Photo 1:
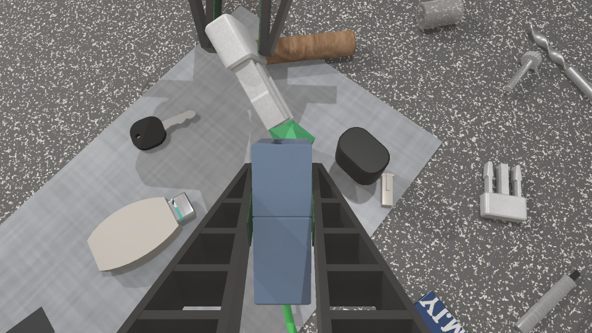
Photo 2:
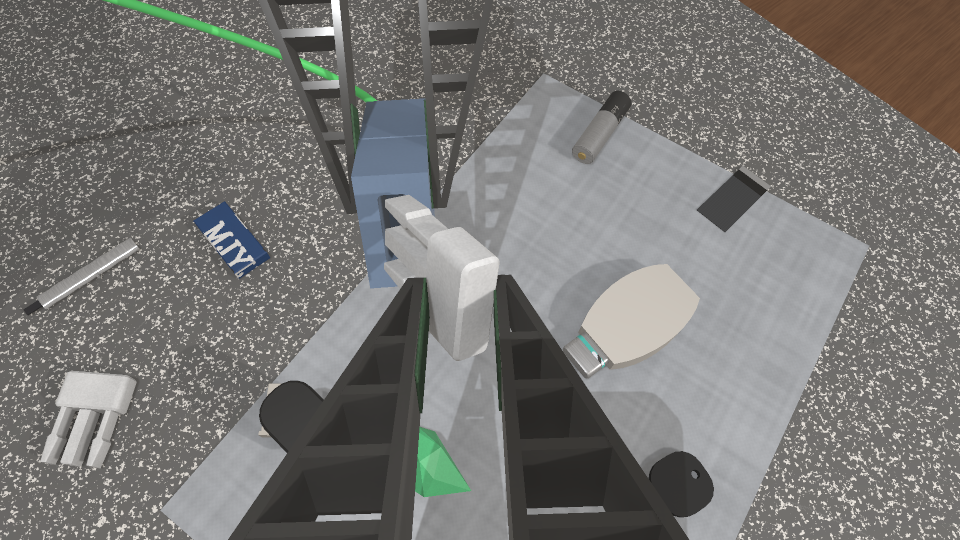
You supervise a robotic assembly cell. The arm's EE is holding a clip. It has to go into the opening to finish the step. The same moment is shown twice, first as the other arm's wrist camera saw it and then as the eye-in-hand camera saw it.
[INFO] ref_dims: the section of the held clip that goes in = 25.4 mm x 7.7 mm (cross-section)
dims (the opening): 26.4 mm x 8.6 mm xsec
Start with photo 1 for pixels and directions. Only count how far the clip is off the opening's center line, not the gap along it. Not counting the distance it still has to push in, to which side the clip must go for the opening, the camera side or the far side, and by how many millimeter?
To the far side, 5 mm.
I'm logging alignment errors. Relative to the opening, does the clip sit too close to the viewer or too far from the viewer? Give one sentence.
It sits too close to the viewer.
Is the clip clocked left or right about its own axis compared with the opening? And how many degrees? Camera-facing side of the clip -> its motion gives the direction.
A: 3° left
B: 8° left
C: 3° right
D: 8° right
B
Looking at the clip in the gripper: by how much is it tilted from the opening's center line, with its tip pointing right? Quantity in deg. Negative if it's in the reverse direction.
29
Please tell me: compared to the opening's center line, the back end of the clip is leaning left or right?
Left
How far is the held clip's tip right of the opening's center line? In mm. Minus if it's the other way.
-1
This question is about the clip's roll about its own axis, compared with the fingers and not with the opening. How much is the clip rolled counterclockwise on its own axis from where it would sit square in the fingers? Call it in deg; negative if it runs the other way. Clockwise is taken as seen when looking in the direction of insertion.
-9
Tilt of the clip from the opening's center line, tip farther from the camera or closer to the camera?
Closer
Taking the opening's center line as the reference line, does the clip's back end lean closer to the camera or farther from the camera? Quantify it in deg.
Farther, 4°
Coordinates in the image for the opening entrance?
[283, 141]
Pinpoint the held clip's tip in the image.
[281, 123]
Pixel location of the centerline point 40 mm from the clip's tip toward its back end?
[228, 30]
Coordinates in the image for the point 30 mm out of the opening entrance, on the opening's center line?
[283, 64]
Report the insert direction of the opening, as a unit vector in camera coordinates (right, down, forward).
[0.00, 0.99, 0.15]
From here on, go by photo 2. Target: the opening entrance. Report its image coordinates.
[397, 233]
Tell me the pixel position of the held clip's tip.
[396, 233]
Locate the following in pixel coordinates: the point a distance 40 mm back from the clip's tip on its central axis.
[475, 310]
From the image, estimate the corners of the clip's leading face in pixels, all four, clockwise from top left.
[384, 199], [409, 194], [407, 263], [383, 270]
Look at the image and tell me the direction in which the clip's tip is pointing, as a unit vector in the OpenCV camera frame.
[-0.56, -0.51, 0.65]
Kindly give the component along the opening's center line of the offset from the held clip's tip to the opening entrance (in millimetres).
7 mm
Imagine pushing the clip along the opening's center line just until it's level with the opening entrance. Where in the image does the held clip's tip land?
[397, 220]
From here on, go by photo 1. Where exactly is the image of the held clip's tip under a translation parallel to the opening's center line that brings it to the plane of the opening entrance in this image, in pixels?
[281, 142]
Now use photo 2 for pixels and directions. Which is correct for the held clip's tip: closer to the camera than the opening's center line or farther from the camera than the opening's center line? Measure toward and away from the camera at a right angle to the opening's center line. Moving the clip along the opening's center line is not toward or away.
Closer
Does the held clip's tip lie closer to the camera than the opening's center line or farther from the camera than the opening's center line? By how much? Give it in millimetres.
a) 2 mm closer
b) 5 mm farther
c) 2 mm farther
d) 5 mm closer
d
